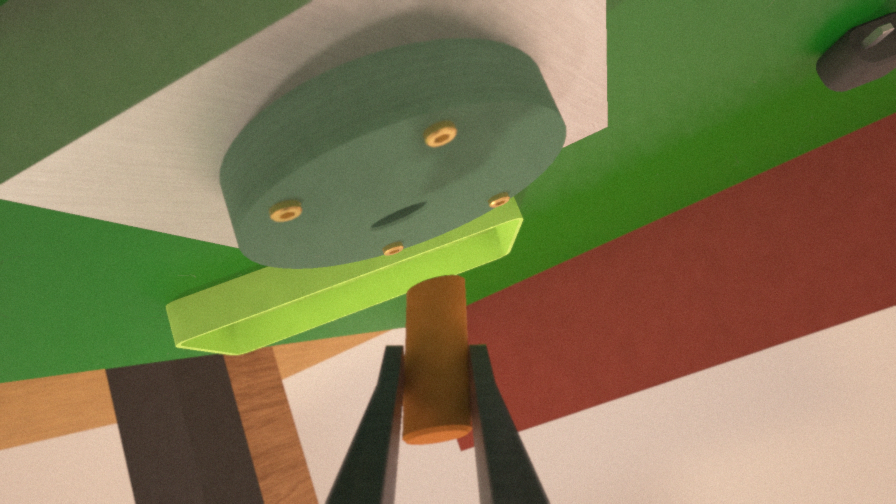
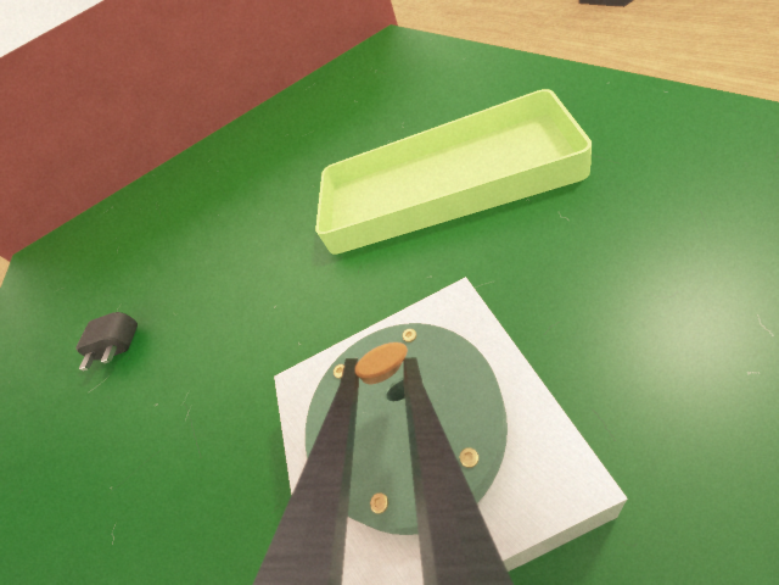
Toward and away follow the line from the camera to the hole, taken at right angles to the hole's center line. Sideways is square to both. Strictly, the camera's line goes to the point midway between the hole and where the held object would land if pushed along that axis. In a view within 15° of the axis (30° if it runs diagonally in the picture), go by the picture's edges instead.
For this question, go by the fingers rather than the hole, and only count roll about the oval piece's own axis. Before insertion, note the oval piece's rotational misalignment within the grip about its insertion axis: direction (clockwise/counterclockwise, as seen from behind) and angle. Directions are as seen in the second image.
Counterclockwise, 27°
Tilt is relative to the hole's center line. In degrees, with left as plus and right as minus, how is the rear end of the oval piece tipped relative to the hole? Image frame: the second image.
-3°
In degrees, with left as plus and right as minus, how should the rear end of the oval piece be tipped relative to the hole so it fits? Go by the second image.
+3°
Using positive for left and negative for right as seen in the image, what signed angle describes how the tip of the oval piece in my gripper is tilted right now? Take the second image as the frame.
3°
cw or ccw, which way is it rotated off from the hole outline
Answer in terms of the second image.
ccw
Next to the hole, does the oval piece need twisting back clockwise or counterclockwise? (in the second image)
clockwise
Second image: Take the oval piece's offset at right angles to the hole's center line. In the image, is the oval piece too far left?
Yes
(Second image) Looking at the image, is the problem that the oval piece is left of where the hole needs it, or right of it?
It's left of it.
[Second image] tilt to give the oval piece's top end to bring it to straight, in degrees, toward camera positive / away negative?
-31°
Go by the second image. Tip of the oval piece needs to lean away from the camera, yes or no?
No
